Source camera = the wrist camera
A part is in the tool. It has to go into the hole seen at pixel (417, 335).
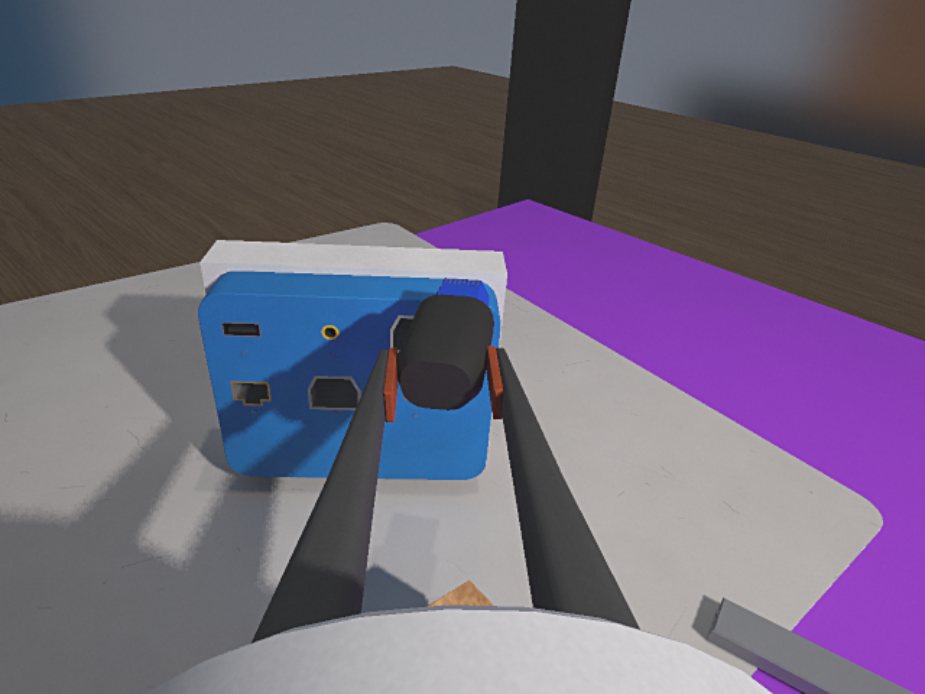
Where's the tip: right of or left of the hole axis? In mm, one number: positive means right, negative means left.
15
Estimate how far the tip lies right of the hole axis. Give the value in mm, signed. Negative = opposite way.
15
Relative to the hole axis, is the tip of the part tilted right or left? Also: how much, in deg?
10.2 deg right
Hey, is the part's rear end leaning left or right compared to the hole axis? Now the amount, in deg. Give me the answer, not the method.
10.2 deg left
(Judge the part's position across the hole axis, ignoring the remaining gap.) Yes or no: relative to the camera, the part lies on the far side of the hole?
No
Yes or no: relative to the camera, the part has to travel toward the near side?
No
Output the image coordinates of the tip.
(463, 297)
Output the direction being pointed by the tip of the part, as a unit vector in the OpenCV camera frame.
[0.14, -0.53, 0.83]
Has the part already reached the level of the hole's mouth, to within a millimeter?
No
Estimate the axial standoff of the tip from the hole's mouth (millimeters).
11
